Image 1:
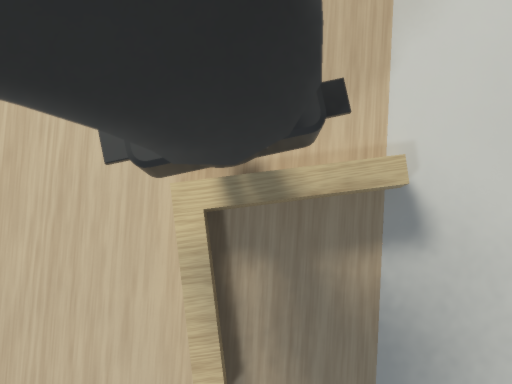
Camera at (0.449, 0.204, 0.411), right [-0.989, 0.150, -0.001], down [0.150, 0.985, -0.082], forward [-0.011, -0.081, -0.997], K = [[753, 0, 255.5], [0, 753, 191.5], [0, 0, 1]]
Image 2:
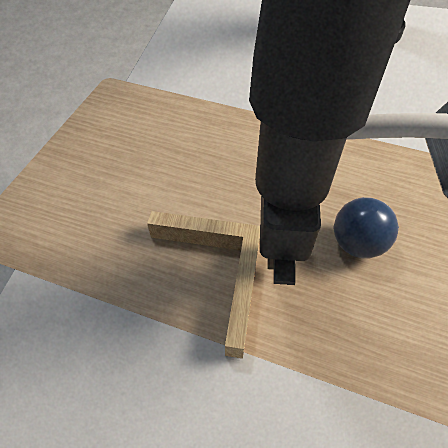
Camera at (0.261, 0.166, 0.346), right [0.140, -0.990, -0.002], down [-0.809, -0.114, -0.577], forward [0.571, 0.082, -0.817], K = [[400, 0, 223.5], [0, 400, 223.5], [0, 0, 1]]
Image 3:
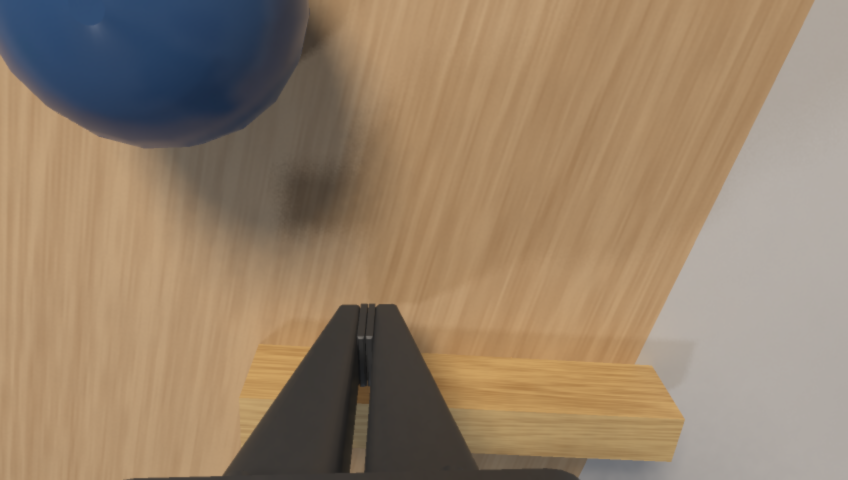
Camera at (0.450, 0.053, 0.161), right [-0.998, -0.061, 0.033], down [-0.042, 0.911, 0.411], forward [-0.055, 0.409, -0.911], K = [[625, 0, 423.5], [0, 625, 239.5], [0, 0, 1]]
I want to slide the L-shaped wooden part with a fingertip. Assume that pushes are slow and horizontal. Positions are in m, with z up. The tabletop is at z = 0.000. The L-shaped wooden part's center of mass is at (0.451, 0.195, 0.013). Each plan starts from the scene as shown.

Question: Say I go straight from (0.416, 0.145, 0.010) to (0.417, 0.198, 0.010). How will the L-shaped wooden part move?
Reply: It slides, and turns clockwise by about 25° (seen from above).

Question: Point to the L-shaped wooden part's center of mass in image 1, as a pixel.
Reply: (250, 236)

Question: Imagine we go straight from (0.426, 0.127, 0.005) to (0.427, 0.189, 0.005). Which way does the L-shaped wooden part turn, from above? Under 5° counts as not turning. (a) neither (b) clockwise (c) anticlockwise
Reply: b

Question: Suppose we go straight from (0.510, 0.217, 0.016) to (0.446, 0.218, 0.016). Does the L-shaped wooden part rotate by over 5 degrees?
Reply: Yes

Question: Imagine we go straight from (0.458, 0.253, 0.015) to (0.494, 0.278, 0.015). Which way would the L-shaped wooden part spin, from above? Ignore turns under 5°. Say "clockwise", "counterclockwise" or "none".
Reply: clockwise
